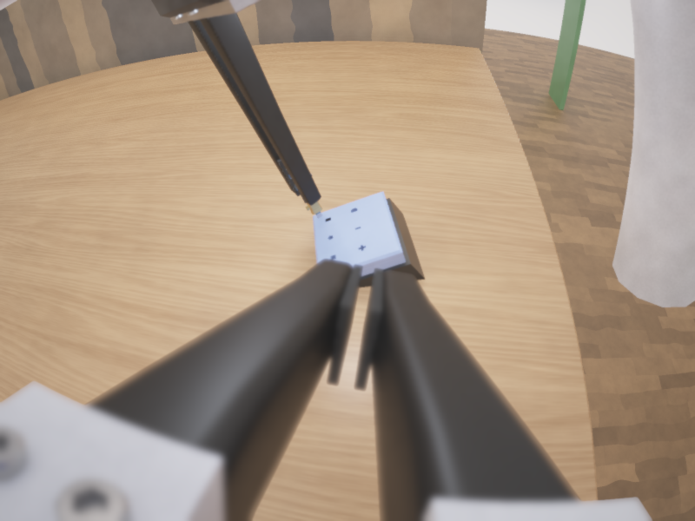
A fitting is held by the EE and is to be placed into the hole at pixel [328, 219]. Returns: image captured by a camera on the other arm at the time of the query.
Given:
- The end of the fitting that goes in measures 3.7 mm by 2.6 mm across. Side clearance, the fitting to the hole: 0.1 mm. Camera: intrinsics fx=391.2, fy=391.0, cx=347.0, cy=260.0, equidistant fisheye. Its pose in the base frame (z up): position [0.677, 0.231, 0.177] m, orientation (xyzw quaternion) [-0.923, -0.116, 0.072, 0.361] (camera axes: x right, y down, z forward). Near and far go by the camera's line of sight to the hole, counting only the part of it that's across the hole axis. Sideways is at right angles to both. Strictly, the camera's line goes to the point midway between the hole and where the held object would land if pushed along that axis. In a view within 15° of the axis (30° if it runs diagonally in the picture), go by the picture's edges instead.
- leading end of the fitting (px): [319, 216]
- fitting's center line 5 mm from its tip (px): [316, 210]
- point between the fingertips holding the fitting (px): [306, 195]
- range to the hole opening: 25.1 cm
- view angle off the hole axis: 51 degrees
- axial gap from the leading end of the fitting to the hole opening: 1.0 mm
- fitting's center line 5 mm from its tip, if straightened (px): [316, 210]
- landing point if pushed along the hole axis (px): [320, 217]
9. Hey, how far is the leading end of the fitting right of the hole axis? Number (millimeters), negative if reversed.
-3.7
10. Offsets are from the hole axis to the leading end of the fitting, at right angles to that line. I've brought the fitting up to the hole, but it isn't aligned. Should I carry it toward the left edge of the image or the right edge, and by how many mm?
The right edge, 3.7 mm
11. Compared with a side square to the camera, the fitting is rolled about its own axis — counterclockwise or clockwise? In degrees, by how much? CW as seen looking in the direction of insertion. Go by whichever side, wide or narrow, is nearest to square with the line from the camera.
Unclear from this view: probably between 31 degrees clockwise and 33 degrees counterclockwise. I'd look again from closer, or from another side.
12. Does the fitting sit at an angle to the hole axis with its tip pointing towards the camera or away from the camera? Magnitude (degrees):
towards, 1 degree
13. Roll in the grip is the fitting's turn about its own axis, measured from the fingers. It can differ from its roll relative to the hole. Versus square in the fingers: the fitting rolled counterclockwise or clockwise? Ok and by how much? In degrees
Hard to tell from this view: somewhere between 50 degrees clockwise and 15 degrees counterclockwise. I'd look again from closer, or from another side.
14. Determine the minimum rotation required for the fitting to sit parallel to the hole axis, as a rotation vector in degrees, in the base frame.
[1, 0, 0]
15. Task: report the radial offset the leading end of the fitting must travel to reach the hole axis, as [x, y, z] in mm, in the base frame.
[6.3, -2.7, 1.4]
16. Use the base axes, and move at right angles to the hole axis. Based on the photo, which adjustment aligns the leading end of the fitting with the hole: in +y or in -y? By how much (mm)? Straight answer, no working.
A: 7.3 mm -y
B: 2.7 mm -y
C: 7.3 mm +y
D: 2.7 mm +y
B
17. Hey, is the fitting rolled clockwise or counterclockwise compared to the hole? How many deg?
Unclear from this view: somewhere between 39 degrees clockwise and 26 degrees counterclockwise. A closer look or another angle would help.
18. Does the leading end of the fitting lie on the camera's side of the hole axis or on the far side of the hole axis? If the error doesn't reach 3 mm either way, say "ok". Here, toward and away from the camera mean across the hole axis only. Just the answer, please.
far side
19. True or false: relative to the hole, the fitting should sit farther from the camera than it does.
False
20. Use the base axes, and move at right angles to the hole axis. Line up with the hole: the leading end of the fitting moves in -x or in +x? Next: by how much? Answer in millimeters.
+x, 6.3 mm
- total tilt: 1 degree
